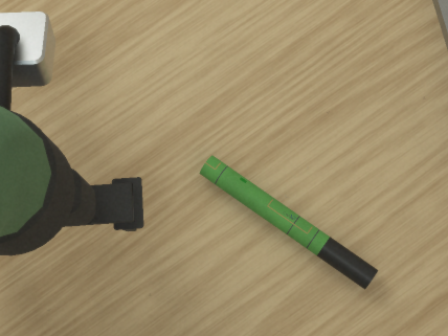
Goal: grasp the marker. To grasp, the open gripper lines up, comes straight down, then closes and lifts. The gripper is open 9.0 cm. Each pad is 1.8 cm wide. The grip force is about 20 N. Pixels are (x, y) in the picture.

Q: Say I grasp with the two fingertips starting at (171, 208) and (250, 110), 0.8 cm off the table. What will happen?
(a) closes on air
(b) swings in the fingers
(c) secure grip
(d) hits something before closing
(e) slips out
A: c
